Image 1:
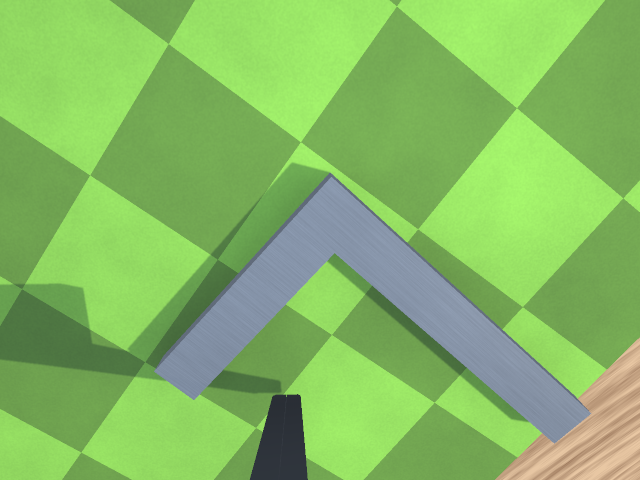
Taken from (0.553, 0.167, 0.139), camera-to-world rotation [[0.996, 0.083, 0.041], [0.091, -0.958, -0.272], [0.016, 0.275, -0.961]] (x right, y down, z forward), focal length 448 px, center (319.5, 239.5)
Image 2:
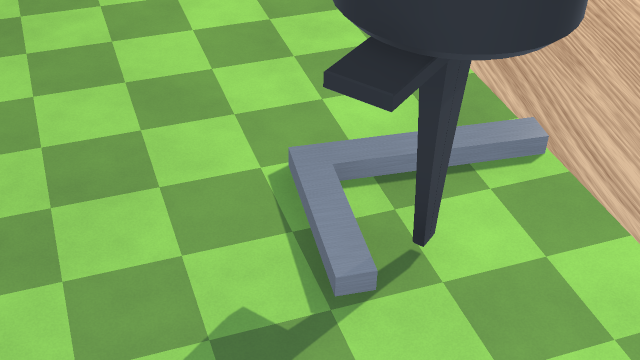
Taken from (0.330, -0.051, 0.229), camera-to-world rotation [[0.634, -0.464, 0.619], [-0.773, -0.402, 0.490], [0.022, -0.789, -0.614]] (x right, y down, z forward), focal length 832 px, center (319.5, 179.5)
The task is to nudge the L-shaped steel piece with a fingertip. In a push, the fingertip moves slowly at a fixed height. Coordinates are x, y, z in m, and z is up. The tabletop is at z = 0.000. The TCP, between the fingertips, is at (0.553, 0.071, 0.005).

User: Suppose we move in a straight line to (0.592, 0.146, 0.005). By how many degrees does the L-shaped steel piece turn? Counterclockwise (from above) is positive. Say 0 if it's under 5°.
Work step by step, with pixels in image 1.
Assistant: The push goes from (287, 399) to (434, 196).
In image 1, it goes mostly up.
The center of mass is at (374, 312).
The push's line passes left of the center of mass.
Pushing up, left of the center of mass, turns it clockwise.
Answer: -16

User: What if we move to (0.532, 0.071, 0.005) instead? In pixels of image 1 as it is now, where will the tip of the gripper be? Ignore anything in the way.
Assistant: (226, 395)

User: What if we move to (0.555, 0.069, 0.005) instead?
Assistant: (292, 405)
